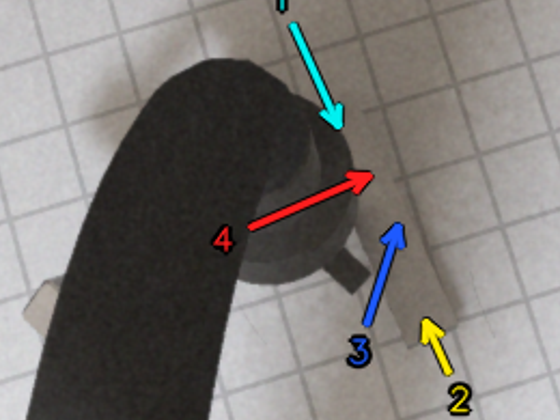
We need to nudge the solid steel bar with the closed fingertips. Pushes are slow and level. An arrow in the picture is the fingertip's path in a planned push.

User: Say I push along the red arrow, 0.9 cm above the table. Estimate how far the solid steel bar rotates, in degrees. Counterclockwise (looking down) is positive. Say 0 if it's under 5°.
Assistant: -24
